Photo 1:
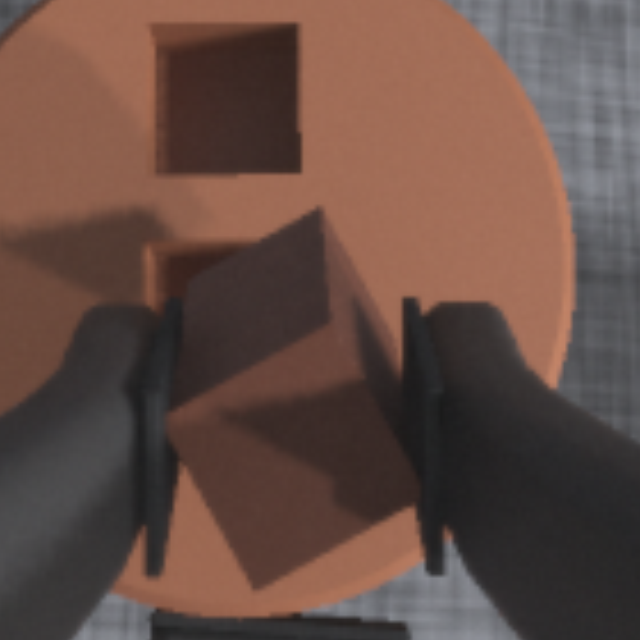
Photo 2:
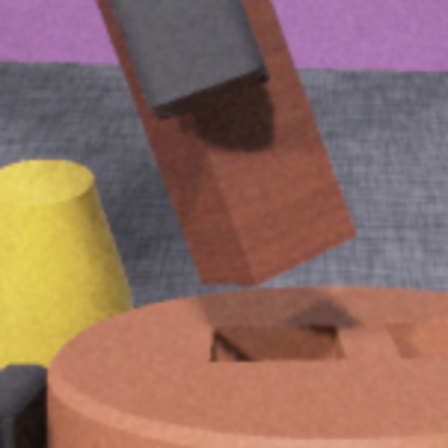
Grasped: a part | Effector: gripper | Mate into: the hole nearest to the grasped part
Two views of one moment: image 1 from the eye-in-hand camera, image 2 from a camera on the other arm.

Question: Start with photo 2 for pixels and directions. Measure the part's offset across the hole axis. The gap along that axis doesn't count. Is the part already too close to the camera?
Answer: Yes
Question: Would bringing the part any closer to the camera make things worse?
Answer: Yes
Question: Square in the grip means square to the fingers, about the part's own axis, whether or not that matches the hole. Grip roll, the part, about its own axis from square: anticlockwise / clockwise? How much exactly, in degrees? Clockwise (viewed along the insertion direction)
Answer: 29 degrees anticlockwise
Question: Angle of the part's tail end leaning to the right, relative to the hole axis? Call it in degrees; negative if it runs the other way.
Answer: -20
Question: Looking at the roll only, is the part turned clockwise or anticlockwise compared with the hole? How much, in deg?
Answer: 29 degrees anticlockwise
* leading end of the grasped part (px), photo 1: (291, 308)
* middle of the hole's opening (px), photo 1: (222, 320)
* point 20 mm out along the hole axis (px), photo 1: (216, 302)
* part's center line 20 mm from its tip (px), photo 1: (292, 365)
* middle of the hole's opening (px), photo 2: (276, 342)
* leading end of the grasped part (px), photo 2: (278, 260)
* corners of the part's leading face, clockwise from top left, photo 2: (202, 284), (297, 237), (357, 235), (256, 286)
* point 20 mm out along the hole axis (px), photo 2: (276, 195)
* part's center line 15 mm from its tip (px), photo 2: (238, 151)
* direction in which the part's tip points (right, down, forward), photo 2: [0.34, 0.94, 0.07]
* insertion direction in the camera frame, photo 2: [0.00, 1.00, 0.05]
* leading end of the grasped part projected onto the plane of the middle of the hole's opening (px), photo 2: (278, 358)
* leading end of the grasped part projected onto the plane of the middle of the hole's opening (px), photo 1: (291, 319)
